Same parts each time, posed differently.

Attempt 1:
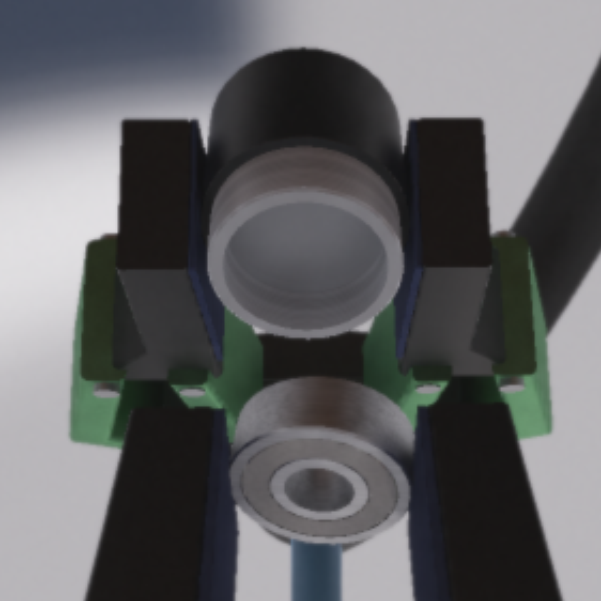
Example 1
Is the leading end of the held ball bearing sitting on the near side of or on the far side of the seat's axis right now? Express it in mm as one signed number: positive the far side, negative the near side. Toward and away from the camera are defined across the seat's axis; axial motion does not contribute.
5.5
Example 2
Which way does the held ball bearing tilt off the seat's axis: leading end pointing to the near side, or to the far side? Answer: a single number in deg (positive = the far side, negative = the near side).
1.2

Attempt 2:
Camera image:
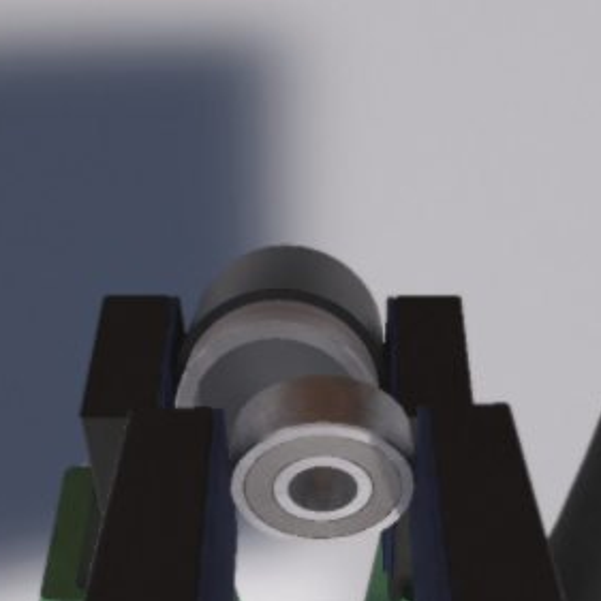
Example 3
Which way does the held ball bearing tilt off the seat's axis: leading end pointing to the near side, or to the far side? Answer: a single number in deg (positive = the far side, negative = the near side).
-21.0

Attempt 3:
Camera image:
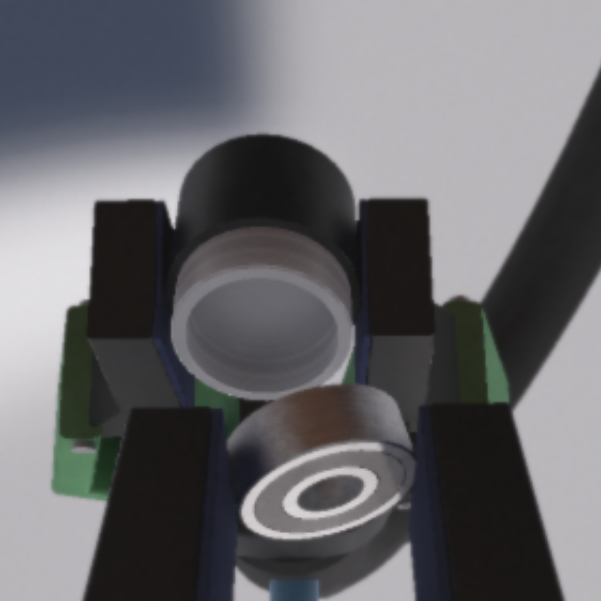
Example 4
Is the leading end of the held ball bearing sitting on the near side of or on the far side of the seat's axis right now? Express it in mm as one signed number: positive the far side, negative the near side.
-8.3
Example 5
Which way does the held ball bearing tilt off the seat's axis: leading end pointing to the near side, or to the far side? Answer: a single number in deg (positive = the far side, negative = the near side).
-10.4

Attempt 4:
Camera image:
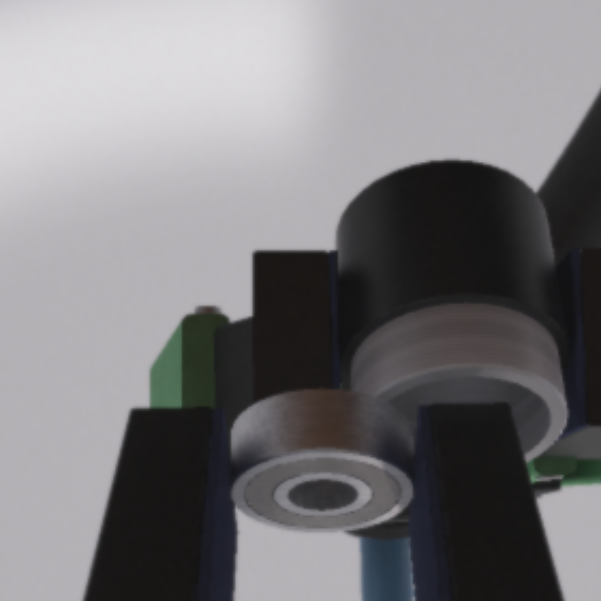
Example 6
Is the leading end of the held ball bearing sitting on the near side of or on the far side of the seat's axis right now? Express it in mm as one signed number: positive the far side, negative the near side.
-1.0
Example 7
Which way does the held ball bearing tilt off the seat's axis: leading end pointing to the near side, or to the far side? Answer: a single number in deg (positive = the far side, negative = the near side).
-2.3

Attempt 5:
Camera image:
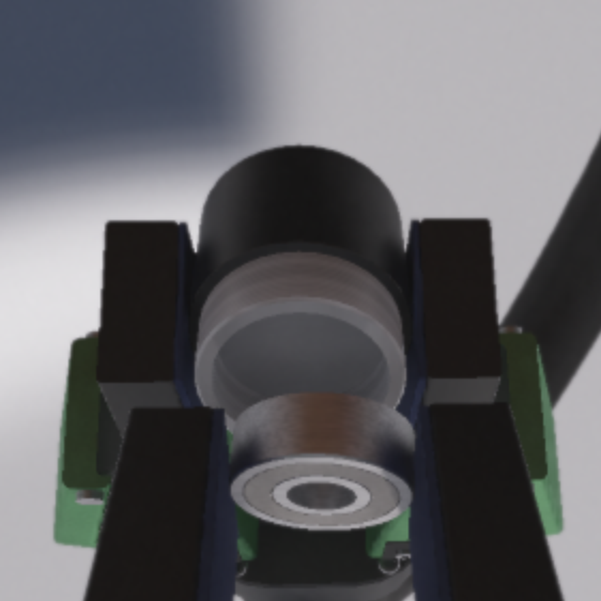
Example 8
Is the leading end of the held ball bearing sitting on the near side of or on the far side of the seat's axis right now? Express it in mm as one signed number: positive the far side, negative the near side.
2.4
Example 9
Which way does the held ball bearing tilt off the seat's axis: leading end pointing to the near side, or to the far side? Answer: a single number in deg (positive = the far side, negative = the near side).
-16.8

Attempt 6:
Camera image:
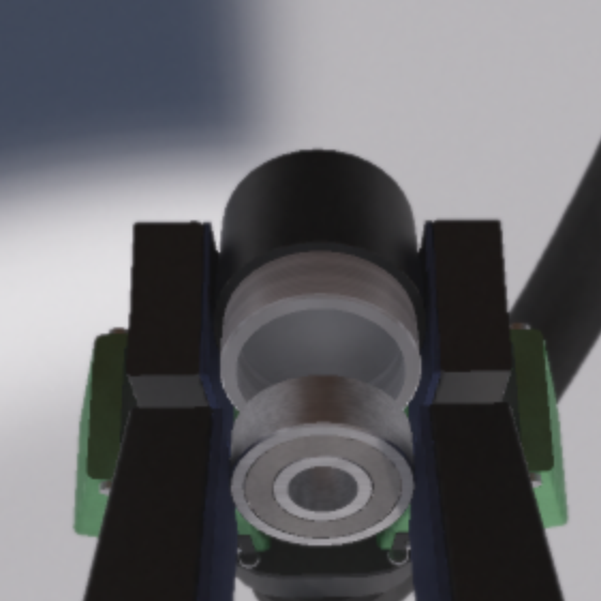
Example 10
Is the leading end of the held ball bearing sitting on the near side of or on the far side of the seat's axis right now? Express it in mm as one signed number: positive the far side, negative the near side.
0.0
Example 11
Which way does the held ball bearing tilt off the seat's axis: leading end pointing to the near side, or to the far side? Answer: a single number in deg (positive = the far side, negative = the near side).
0.0

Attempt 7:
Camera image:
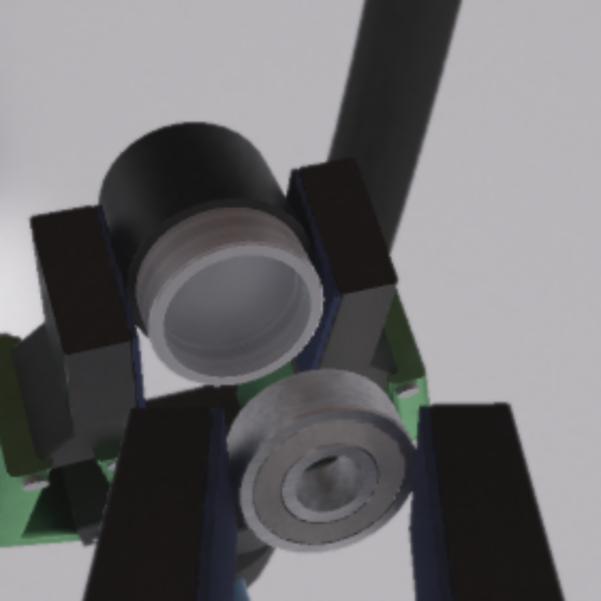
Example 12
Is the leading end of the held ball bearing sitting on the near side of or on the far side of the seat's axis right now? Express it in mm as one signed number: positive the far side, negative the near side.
-4.3
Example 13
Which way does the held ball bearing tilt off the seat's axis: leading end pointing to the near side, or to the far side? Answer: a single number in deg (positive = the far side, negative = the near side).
10.1

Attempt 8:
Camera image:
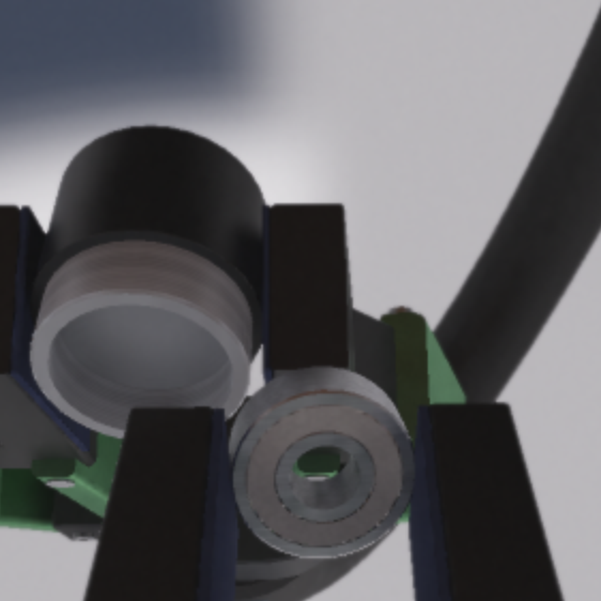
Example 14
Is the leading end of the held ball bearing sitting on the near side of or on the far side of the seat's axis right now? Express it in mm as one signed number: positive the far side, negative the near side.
4.8
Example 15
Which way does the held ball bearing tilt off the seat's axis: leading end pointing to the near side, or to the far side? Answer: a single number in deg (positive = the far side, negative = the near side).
25.6
